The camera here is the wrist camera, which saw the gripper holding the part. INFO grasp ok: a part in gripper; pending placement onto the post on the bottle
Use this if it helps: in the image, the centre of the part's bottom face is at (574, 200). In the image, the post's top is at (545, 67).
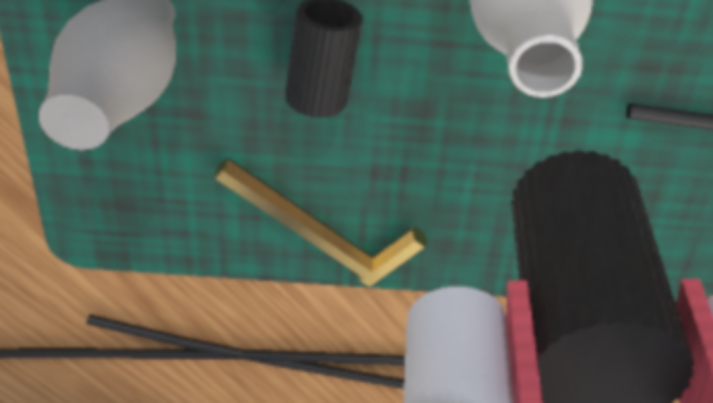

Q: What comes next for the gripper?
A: It's lined up and straight, so slide it straight on.
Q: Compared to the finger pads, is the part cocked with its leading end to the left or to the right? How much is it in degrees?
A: right, 1°
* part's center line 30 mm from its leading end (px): (609, 367)
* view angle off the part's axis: 43°
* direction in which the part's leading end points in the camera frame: [0.00, -0.53, 0.85]
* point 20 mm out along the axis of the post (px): (559, 129)
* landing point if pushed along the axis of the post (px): (545, 66)
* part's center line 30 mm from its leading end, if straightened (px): (611, 367)
